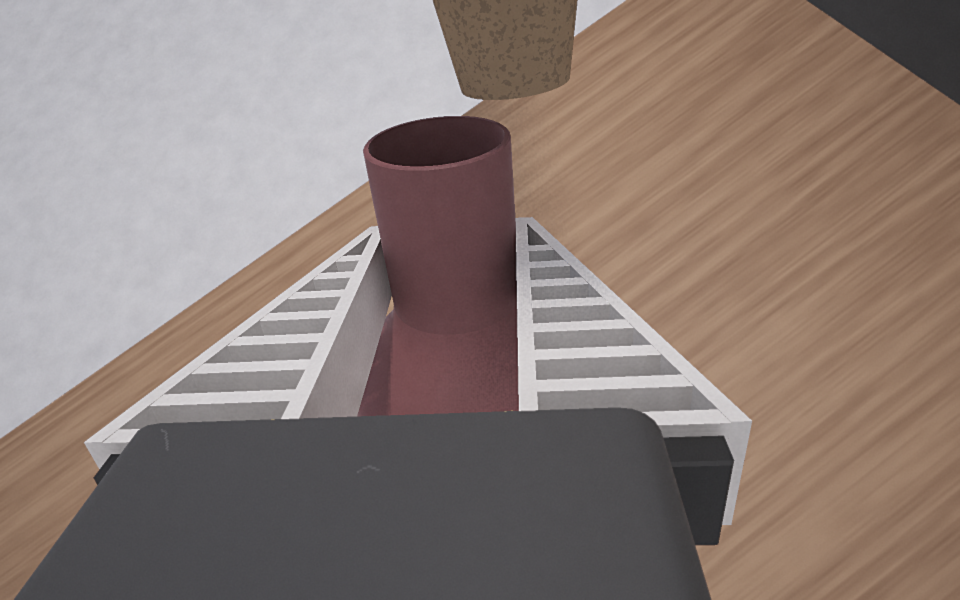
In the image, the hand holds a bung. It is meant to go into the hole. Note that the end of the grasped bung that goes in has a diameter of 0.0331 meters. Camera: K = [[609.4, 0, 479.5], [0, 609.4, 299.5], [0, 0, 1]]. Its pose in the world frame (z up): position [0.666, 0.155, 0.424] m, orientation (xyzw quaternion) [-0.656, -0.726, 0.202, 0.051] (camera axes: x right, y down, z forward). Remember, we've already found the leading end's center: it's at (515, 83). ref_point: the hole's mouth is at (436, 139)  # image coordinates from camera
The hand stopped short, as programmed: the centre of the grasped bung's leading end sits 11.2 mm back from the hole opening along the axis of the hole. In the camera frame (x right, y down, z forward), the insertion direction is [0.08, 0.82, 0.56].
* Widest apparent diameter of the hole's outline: 137 px
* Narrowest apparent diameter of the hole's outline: 47 px
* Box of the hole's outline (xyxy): [368, 117, 504, 166]
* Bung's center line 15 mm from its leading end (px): (508, 14)
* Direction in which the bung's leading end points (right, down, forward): [0.14, 0.83, 0.55]
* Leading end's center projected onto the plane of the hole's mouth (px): (517, 129)
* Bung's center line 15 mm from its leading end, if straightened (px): (511, 14)
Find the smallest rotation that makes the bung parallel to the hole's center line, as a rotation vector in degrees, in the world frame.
[-3, 0, -2]
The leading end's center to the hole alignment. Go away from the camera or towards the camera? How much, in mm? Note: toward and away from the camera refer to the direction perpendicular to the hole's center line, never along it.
Towards, 1.5 mm
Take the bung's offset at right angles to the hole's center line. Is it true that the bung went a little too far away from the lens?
Yes
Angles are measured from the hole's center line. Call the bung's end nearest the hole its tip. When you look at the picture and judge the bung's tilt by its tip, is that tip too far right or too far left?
The tip is too far right.
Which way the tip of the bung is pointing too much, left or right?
It points too much to the right.
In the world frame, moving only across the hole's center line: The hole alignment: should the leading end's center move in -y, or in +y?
-y
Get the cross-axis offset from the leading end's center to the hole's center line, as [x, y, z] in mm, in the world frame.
[5.4, -19.0, 3.6]
